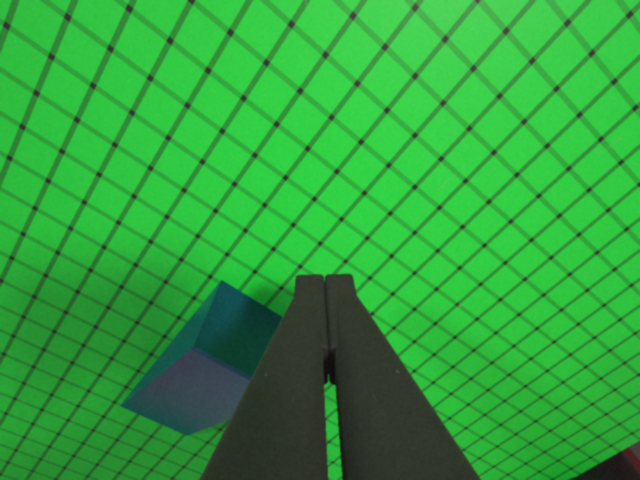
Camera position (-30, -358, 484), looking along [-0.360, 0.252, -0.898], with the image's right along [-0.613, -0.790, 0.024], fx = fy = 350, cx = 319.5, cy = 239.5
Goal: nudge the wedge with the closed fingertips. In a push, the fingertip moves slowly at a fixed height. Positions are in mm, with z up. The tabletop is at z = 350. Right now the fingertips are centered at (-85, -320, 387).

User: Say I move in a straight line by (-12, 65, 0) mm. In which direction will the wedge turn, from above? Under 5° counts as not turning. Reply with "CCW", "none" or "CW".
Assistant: none

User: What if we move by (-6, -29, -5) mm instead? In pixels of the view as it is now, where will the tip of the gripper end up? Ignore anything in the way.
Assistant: (403, 247)

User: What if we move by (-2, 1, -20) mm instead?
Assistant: (322, 265)
